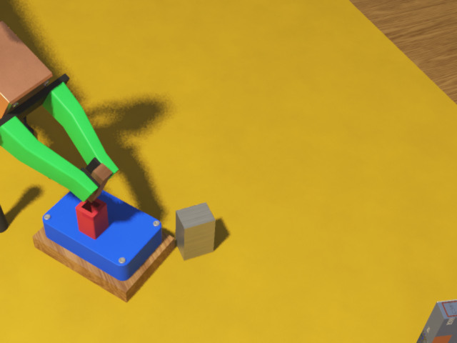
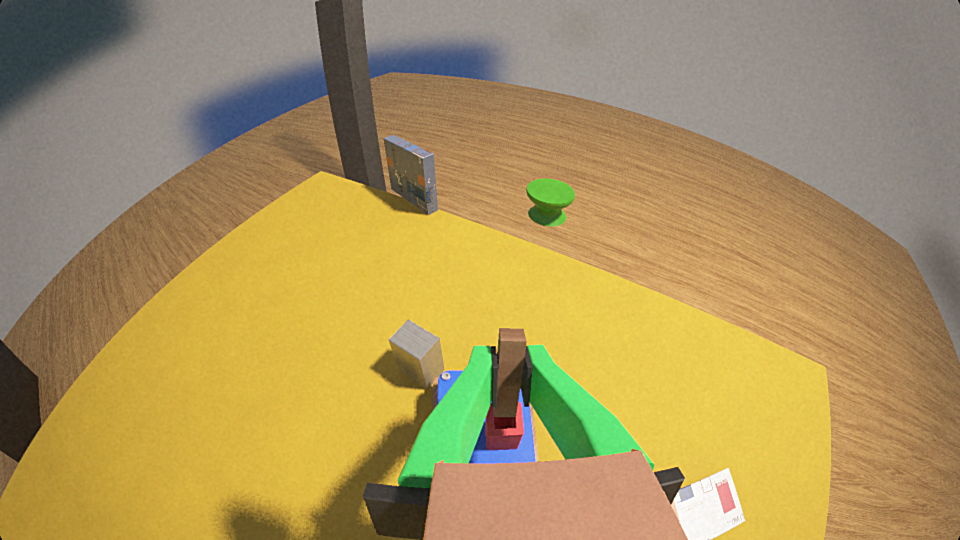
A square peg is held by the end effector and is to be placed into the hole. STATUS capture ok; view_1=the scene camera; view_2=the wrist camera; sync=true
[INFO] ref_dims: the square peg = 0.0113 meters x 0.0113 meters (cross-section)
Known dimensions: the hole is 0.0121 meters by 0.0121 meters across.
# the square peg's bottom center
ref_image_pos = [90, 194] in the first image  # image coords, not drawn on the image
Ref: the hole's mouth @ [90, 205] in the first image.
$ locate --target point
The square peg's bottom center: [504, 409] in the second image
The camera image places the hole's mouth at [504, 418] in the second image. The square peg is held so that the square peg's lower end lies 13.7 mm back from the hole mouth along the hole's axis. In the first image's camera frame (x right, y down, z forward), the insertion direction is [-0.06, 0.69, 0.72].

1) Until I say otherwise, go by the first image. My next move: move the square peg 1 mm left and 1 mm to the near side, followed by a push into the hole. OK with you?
Not yet. Tilt the square peg's top 15° left and 20° to the far side, pivoting on its bottom. Then make that move, and push it straight in.
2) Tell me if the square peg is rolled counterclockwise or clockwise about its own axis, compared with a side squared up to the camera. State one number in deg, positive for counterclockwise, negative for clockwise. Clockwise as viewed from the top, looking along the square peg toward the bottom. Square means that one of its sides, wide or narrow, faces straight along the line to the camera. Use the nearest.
-18
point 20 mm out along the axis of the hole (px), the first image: [89, 190]
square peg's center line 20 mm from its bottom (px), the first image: [95, 184]
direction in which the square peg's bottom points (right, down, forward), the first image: [-0.38, 0.42, 0.82]
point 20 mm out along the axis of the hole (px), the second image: [507, 405]
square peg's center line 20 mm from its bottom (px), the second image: [507, 379]
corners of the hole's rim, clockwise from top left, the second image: [493, 409], [515, 408], [516, 428], [494, 429]
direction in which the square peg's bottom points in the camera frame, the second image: [-0.05, 0.94, 0.34]
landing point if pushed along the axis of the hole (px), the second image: [502, 418]
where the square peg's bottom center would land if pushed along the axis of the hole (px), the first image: [92, 204]
